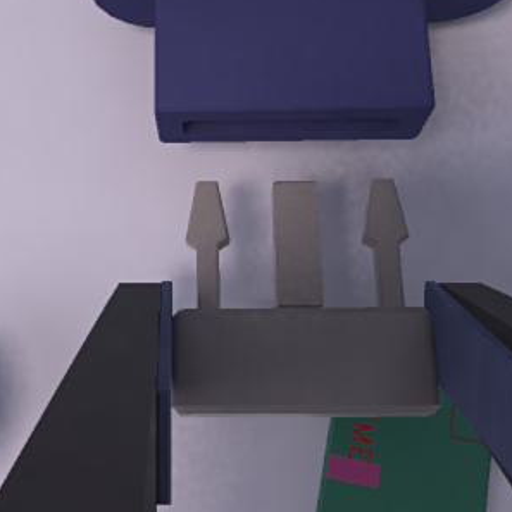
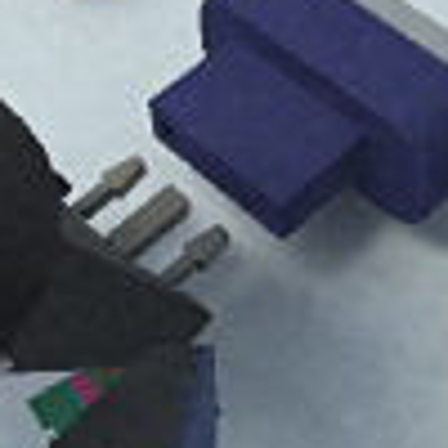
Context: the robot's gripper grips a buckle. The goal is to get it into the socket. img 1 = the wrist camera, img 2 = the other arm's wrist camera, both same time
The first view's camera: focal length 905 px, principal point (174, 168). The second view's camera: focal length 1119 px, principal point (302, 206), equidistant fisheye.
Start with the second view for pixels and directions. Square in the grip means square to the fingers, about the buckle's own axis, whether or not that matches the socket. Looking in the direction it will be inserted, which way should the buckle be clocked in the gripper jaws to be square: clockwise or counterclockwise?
Clockwise

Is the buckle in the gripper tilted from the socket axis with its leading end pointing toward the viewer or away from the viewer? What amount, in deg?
away, 0.6°

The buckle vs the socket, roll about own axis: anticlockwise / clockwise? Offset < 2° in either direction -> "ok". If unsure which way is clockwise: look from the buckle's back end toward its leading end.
ok

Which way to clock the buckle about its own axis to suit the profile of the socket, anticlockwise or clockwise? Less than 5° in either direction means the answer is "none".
none

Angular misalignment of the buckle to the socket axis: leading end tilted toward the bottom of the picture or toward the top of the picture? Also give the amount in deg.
down, 0.2°

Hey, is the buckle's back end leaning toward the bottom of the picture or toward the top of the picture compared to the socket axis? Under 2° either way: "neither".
neither

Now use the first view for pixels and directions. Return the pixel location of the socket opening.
(290, 126)

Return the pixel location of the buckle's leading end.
(293, 185)

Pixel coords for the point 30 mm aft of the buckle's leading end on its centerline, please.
(303, 389)

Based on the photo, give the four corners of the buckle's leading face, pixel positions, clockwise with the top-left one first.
(195, 181), (394, 178), (388, 188), (196, 191)

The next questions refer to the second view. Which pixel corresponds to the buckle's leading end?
(181, 197)

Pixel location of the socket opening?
(213, 170)

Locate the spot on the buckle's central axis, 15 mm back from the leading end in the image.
(129, 240)

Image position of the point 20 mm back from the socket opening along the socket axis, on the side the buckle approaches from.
(145, 227)

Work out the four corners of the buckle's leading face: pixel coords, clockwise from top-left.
(135, 152), (229, 231), (230, 243), (137, 166)

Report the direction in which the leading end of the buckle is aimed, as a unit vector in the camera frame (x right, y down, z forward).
[0.69, -0.60, 0.41]

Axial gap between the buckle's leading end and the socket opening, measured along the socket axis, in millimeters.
9 mm

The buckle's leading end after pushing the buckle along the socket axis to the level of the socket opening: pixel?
(213, 171)

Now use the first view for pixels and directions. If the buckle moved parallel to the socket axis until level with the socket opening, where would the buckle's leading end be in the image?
(290, 126)

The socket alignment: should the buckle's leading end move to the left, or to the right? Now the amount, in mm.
0 mm
